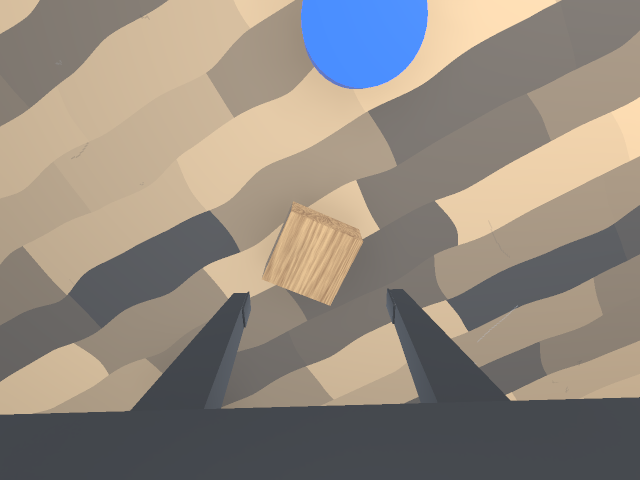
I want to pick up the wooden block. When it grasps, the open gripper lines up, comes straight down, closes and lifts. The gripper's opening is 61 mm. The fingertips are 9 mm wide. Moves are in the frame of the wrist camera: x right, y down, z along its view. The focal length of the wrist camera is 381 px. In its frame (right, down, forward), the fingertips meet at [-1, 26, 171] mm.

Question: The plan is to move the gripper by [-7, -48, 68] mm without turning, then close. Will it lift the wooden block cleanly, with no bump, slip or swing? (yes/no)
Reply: no

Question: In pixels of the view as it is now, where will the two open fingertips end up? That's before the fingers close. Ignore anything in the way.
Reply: [259, 205] and [356, 203]

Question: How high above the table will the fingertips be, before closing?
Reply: 16 mm

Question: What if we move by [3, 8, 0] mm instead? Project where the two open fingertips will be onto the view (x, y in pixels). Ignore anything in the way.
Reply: [257, 318] and [394, 315]

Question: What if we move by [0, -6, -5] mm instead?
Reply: [248, 289] and [388, 285]

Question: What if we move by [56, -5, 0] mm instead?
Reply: [376, 289] and [512, 285]

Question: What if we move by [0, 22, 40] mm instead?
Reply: [263, 328] and [373, 325]
